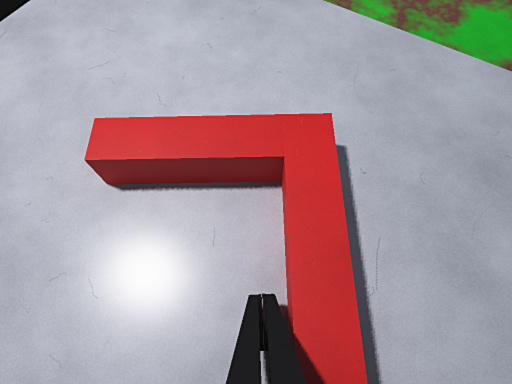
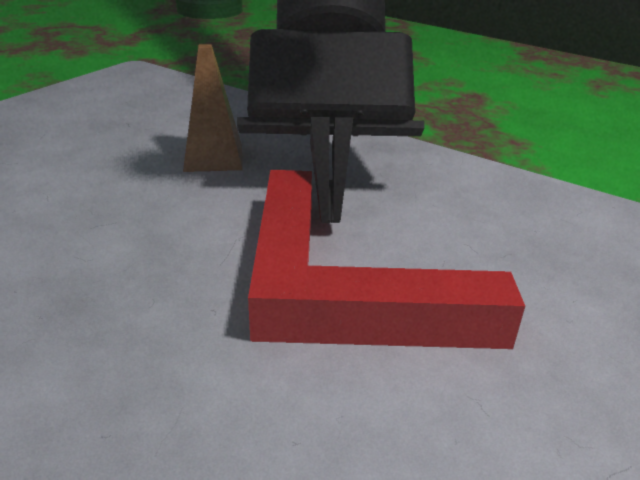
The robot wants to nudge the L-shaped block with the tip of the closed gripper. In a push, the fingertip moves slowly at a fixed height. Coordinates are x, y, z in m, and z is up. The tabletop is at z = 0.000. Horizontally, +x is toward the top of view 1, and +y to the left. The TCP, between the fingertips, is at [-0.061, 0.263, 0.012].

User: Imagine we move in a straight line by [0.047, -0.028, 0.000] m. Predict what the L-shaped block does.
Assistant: It slides, and turns counterclockwise by about 20° (seen from above).

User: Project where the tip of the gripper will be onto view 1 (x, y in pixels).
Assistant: [314, 202]

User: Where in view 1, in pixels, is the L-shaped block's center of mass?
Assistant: [255, 195]

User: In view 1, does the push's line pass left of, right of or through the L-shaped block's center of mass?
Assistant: Right of it

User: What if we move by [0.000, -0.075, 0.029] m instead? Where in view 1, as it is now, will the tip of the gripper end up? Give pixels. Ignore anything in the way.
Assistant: [459, 286]

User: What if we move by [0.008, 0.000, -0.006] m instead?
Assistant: [261, 283]

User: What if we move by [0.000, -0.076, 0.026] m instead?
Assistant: [459, 287]

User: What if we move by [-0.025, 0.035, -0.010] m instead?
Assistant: [185, 358]

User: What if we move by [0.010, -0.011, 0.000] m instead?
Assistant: [285, 275]
